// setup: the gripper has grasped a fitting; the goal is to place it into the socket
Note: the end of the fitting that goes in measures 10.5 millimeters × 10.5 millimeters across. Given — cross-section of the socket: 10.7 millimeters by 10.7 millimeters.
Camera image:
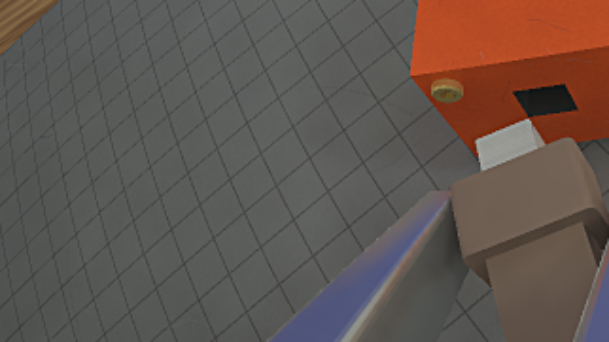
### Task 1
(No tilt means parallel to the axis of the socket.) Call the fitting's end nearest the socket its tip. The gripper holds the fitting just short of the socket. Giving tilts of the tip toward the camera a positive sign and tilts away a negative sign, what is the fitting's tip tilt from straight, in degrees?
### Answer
-13°

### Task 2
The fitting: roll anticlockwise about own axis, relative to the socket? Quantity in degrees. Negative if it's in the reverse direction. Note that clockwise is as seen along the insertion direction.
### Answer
3

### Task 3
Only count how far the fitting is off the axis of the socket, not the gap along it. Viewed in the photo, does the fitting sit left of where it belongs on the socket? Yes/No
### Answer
Yes

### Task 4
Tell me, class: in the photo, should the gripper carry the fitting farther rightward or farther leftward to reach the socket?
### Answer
It should carry it farther rightward.

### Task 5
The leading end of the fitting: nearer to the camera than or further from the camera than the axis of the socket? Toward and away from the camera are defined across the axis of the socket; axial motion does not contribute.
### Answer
nearer

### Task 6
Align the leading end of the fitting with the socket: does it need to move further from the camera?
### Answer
yes

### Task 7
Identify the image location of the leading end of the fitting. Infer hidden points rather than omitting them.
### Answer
[513, 144]

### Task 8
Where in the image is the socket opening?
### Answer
[546, 101]

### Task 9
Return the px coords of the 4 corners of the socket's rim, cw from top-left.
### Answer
[512, 91], [564, 83], [578, 110], [528, 117]

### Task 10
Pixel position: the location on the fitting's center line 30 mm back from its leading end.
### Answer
[553, 288]

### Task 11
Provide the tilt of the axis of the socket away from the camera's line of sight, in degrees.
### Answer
60°

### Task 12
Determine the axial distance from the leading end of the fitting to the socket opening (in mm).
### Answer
13.7 mm

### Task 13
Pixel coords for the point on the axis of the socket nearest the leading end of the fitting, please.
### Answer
[548, 163]

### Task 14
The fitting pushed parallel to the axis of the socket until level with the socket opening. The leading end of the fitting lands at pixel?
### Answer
[513, 79]
